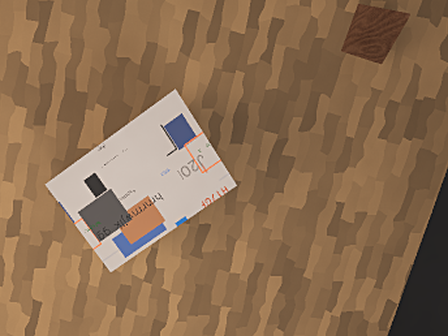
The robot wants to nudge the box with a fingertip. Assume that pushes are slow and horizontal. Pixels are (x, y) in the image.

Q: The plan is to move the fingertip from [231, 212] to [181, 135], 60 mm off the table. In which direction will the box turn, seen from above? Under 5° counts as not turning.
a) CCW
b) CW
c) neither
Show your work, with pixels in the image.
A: In the image, it goes mostly up.
The center of mass is at [137, 181].
The push's line passes right of the center of mass.
Pushing up, right of the center of mass, turns it counterclockwise.
Answer: a
